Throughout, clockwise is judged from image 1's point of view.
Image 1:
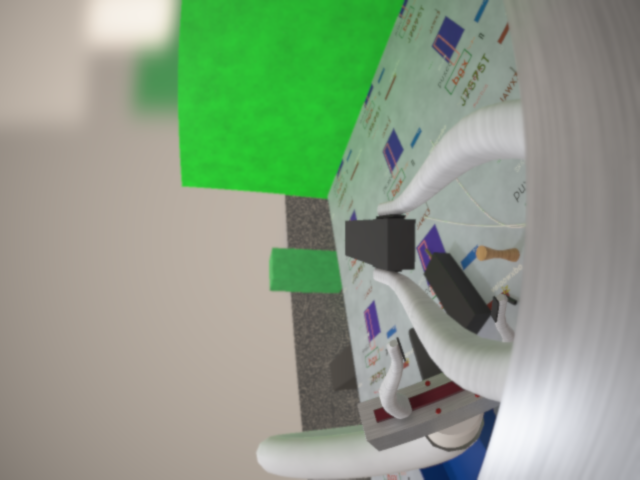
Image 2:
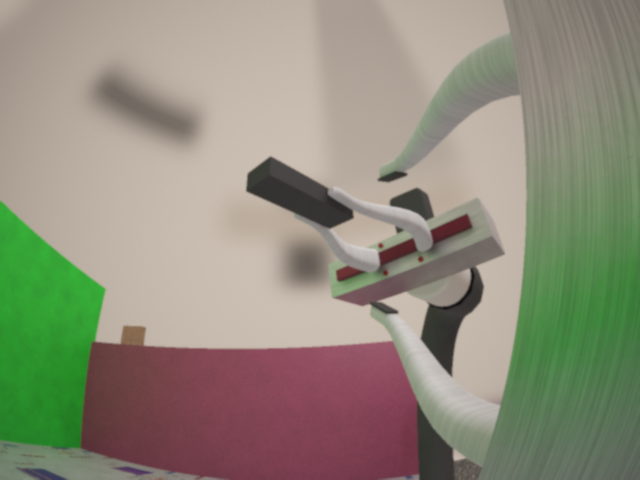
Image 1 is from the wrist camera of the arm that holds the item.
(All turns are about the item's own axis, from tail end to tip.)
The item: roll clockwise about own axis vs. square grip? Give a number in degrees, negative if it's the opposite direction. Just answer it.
-4

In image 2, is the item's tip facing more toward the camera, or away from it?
Toward
